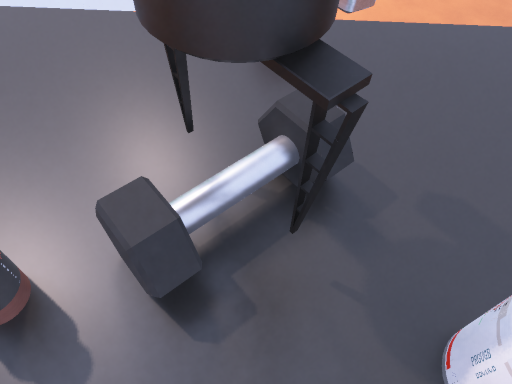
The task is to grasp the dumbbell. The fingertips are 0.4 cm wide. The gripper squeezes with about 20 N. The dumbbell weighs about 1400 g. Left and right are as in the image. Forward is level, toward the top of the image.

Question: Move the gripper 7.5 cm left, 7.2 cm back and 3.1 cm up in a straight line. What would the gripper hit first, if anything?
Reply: Nothing
